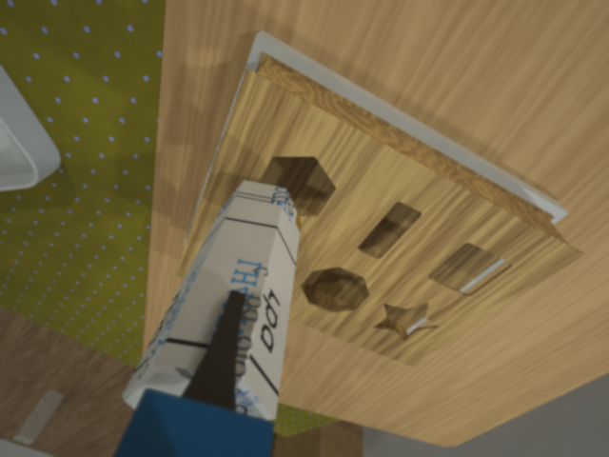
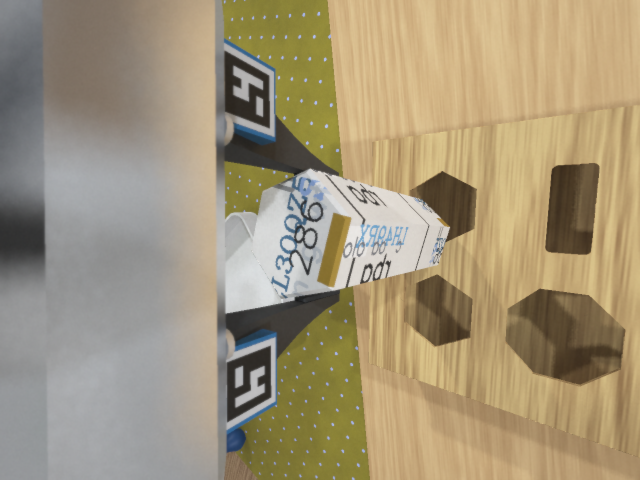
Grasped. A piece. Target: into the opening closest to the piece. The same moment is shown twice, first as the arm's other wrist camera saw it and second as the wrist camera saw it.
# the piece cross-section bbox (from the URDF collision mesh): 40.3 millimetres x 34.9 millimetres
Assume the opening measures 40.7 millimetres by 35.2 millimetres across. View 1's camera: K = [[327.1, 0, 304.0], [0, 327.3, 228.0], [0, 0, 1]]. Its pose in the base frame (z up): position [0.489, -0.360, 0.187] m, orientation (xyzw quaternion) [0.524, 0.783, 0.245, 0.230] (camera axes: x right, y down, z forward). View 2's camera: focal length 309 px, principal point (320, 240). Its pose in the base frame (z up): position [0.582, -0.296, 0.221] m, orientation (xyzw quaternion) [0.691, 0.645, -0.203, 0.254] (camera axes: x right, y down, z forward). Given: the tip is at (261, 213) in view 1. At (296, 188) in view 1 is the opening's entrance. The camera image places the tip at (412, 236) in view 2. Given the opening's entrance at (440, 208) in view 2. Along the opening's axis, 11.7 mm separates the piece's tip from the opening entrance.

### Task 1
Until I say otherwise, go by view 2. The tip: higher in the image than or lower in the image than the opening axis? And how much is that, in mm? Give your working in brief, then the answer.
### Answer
Tip at (412, 236), opening at (440, 208)
Gap along the axis ≈ 11.7 mm
Pushed straight in, it lands at (420, 234)
Its miss has a component of 23.1 px toward the bottom of the picture
Scale that way ≈ 1.79 px/mm
Offset = 23.1 / 1.79 = 12.9 mm
Answer: 12.9 mm lower

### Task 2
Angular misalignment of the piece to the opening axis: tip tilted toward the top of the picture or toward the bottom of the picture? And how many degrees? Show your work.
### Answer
Tip at (412, 236)
50 mm back along its center line: (368, 236)
If it were straight, that would be at (367, 246)
The difference has a component of 9.5 px toward the top of the picture
At about 2.41 px/mm, that's 9.5 / 2.41 = 3.9 mm
Its tail end leans asin(3.9 / 50) = 4° that way, so its tip points toward the bottom of the picture
Answer: 4° down

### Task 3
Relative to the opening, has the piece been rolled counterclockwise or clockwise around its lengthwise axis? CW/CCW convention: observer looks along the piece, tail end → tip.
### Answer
Clockwise

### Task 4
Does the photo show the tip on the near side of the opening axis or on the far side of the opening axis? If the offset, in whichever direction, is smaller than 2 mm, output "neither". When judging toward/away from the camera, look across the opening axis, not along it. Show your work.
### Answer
View 2: tip at (412, 236), opening at (440, 208)
View 1: tip at (261, 213), opening at (296, 188)
Let g be the gap along the axis, d the offset away from view 2's camera, and s the offset downward in view 2
s ≈ 12.9 mm
In view 2 it looks 14.0 mm out along the axis: 0.28 g + 0.95 d - 0.12 s = 14.0
In view 1 it looks 16.2 mm out along the axis: 0.54 g - 0.07 d + 0.84 s = 16.2
Solving: g = 11.6 mm, d = 12.9 mm
Answer: Far side

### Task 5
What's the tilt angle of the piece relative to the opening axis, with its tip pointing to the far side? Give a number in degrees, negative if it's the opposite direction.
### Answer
1

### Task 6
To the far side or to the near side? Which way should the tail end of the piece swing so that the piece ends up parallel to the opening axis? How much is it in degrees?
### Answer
1° to the far side
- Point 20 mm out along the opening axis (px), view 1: (291, 211)
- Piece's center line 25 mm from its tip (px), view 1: (252, 244)
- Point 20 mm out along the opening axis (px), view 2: (428, 209)
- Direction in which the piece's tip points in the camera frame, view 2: [0.60, -0.01, 0.80]
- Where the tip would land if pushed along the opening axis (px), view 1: (266, 200)

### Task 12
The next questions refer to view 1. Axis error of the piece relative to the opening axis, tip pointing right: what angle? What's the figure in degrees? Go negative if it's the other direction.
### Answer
-1

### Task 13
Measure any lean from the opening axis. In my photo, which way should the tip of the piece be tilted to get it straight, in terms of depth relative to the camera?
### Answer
Toward the camera
